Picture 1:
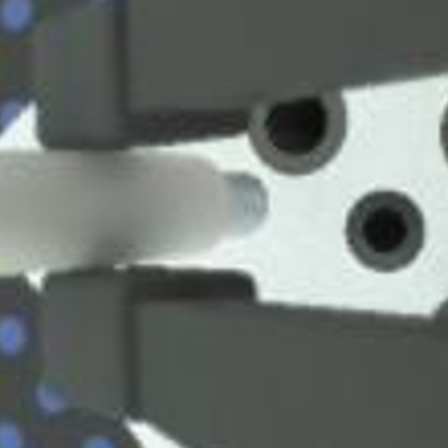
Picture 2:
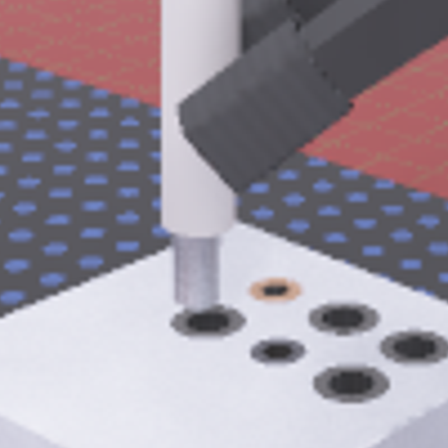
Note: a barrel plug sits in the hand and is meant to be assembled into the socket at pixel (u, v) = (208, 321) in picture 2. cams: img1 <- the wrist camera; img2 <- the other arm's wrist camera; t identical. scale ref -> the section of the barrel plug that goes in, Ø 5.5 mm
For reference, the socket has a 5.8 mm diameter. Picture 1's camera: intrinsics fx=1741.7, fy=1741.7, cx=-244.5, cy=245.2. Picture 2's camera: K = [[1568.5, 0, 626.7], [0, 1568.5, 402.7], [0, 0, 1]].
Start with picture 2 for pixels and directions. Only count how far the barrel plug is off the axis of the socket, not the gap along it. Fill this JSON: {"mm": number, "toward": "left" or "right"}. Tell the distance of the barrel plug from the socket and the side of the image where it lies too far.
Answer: {"mm": 1.3, "toward": "left"}
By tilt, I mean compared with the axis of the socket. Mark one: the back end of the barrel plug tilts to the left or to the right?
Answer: right
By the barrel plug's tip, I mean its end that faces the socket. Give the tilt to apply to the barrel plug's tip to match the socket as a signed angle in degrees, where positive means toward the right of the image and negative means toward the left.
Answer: +4.0°
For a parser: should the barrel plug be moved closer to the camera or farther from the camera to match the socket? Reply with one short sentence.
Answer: It should be moved farther from the camera.
